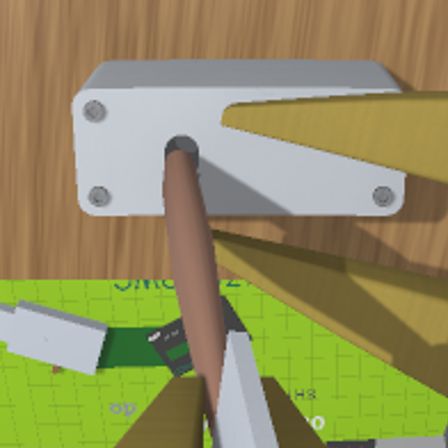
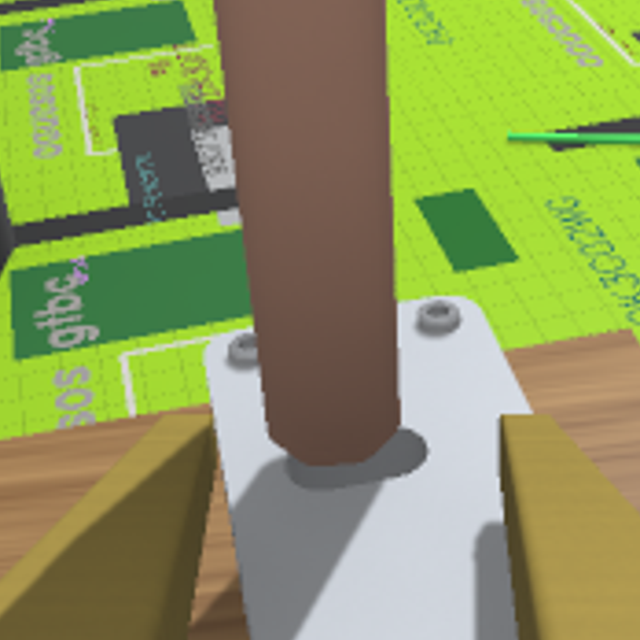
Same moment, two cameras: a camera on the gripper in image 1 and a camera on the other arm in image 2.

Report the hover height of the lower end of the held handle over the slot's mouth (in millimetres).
0
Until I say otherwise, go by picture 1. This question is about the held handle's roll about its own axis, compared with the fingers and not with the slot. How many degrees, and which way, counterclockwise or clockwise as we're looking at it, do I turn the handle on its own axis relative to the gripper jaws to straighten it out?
8 degrees counterclockwise
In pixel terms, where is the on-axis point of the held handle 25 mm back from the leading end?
[183, 205]
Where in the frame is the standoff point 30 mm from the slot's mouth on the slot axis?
[173, 204]
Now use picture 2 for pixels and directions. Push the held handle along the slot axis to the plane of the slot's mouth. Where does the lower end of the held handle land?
[336, 453]
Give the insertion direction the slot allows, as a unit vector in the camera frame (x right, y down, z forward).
[0.06, 0.83, 0.55]
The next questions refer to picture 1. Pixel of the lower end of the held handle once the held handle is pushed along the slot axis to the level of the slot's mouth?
[177, 171]
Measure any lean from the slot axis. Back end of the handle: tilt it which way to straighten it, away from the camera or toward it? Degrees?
Away from the camera, 2°
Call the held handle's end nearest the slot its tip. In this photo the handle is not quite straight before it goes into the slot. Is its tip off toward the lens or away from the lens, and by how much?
Away from the lens, 2°
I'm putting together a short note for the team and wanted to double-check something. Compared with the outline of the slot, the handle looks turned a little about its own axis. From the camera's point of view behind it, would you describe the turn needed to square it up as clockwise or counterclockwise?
Counterclockwise
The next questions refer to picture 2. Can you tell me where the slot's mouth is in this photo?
[356, 457]
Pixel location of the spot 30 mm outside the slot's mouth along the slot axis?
[333, 207]
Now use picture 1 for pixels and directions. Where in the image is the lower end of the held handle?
[177, 171]
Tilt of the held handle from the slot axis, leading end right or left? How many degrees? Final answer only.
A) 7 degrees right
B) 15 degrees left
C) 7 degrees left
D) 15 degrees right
C
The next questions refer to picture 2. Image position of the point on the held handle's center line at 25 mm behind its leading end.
[320, 263]
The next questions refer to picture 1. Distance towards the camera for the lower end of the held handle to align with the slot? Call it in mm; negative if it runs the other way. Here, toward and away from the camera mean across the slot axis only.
2
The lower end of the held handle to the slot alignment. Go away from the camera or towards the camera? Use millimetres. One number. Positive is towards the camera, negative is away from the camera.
2
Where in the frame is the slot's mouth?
[182, 163]
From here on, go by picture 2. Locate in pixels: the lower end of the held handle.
[335, 449]
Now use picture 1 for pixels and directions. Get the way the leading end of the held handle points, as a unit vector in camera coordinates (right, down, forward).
[-0.12, -0.44, 0.89]
